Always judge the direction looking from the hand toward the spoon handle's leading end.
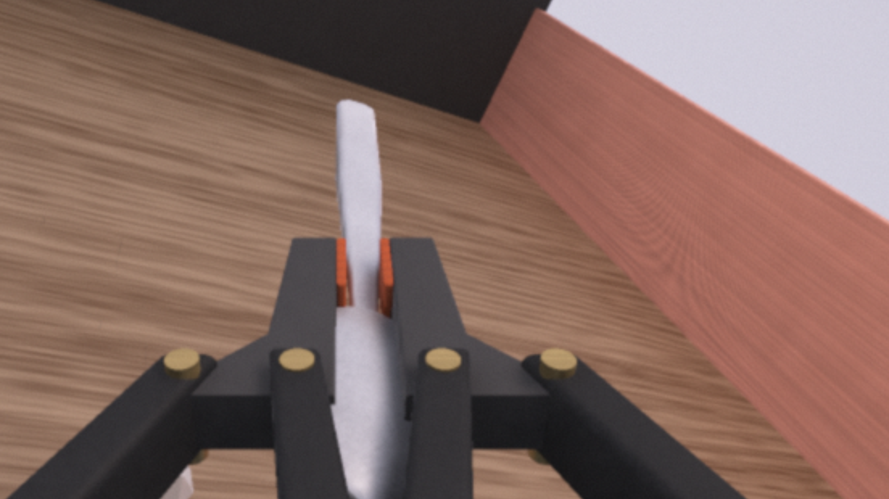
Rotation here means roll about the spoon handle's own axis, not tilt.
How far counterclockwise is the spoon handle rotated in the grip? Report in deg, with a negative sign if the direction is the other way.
-16
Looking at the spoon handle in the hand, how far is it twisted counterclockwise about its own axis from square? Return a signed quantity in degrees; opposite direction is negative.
-16
